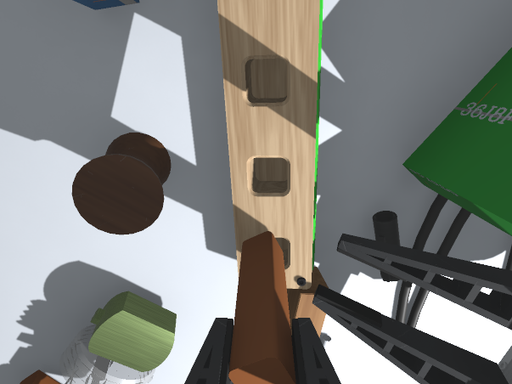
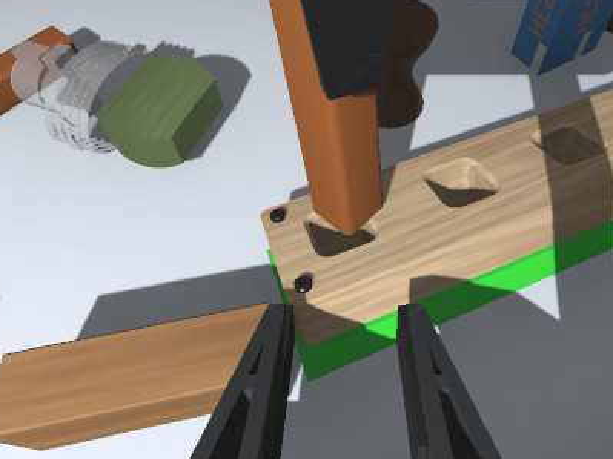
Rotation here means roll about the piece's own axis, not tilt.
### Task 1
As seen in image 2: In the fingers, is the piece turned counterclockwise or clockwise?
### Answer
counterclockwise
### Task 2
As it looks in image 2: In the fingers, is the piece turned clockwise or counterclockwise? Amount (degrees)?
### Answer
26 degrees counterclockwise
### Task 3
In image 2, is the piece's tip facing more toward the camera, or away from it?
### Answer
away
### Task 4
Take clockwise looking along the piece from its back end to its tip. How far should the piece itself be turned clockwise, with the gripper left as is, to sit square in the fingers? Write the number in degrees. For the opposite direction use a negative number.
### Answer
26
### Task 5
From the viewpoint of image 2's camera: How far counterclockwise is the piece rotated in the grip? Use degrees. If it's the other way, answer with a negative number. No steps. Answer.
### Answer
26
